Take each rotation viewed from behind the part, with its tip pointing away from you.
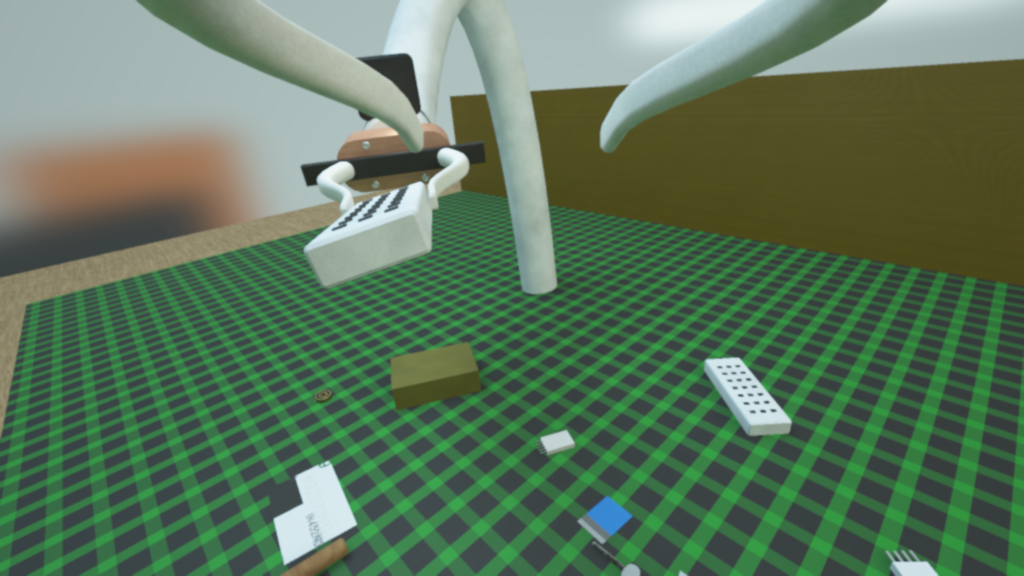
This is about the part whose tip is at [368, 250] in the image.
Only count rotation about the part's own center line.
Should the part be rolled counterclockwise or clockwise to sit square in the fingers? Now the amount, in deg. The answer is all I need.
counterclockwise, 11.0 degrees
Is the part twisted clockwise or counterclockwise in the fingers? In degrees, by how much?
clockwise, 11.0 degrees
